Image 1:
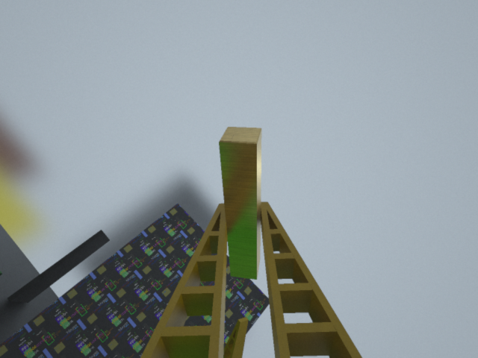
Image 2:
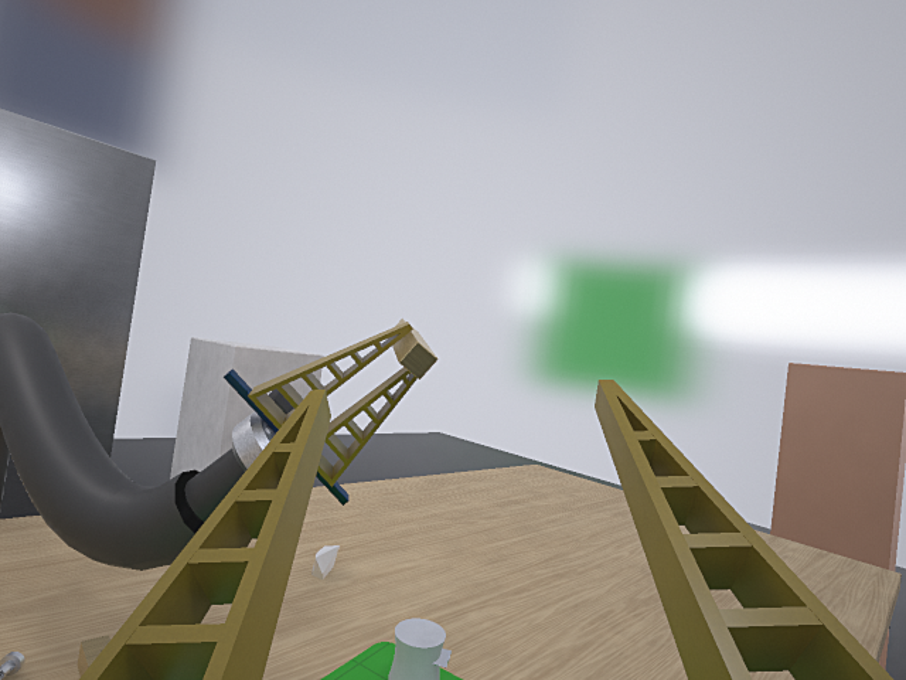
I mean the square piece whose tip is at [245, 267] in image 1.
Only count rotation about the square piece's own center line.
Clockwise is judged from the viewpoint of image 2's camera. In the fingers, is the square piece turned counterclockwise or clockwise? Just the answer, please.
counterclockwise
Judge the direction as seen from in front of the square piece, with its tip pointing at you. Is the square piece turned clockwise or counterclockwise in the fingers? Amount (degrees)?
11.3° counterclockwise
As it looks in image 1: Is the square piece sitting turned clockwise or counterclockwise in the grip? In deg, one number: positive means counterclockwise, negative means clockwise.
-11.3
